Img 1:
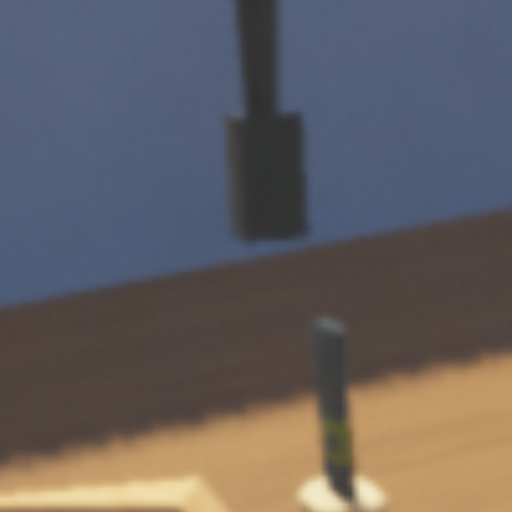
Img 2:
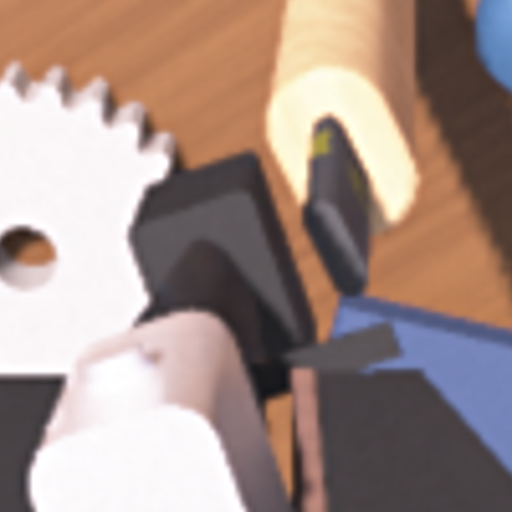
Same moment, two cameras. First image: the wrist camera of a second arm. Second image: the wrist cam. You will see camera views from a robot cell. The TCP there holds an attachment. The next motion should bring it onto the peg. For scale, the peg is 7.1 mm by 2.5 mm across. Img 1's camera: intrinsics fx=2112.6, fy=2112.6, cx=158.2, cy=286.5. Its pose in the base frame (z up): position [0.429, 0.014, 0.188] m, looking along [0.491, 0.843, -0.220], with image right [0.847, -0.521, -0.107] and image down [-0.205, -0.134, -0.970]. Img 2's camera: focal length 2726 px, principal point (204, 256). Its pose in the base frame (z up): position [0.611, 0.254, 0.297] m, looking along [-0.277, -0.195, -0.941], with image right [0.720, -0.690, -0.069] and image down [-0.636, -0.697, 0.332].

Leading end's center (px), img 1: (268, 237)
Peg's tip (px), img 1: (326, 326)
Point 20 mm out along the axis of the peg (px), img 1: (310, 159)
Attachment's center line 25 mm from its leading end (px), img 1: (257, 26)
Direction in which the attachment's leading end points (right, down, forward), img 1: [0.06, 0.99, 0.10]
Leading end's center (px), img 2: (230, 256)
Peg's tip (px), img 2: (335, 250)
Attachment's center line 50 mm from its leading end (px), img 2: (187, 484)
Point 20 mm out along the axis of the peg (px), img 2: (327, 360)
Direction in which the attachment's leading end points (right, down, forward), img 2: [0.05, -0.20, 0.98]
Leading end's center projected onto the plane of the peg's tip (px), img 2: (240, 203)
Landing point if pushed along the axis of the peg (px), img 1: (277, 322)

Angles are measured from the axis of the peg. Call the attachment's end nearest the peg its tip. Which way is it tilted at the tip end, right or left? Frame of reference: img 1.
left

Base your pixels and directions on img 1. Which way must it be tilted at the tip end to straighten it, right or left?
right

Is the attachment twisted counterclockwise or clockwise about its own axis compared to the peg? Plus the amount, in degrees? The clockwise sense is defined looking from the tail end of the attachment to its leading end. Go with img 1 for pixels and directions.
Clockwise, 6°

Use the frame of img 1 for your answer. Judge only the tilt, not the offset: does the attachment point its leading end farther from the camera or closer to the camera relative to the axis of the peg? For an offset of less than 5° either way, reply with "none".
Closer

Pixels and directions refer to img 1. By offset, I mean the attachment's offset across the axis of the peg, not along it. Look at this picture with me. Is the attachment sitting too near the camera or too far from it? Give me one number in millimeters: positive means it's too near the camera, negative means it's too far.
-4.1 mm

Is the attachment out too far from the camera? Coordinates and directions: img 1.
Yes
